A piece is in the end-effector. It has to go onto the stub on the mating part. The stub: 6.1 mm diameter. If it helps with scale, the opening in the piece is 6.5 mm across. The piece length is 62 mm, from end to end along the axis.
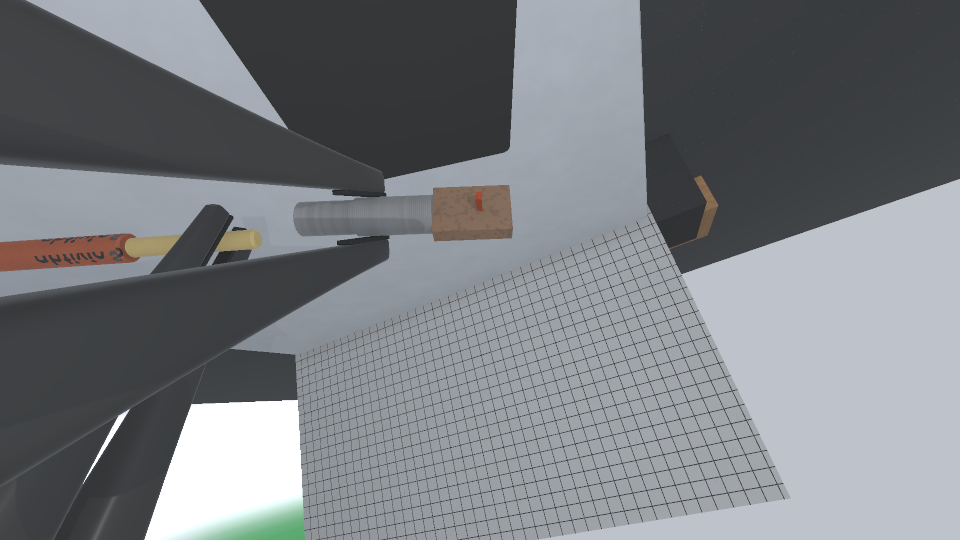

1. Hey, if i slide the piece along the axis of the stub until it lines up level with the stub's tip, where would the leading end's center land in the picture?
(245, 223)

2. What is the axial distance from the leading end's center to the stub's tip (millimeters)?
16.6 mm

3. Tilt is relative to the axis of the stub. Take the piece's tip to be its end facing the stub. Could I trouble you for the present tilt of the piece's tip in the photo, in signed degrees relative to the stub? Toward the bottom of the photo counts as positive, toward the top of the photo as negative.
-2°

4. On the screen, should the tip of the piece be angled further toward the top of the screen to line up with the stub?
No

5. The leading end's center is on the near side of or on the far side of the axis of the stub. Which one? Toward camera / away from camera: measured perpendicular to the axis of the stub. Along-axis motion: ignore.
near side

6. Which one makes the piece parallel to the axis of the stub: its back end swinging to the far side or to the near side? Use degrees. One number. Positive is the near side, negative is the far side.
-1

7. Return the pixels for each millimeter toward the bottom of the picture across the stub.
3.2

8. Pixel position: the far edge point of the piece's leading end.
(308, 219)

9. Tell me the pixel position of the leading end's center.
(301, 219)

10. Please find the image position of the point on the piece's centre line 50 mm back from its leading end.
(470, 212)

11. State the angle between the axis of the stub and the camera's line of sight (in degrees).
61 deg

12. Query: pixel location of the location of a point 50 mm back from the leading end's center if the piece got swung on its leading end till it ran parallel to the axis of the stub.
(470, 207)

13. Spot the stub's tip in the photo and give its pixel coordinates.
(258, 239)

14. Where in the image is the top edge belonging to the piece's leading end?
(299, 202)

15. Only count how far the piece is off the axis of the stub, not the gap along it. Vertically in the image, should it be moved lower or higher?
Lower

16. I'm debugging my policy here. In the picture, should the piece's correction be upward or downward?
Downward
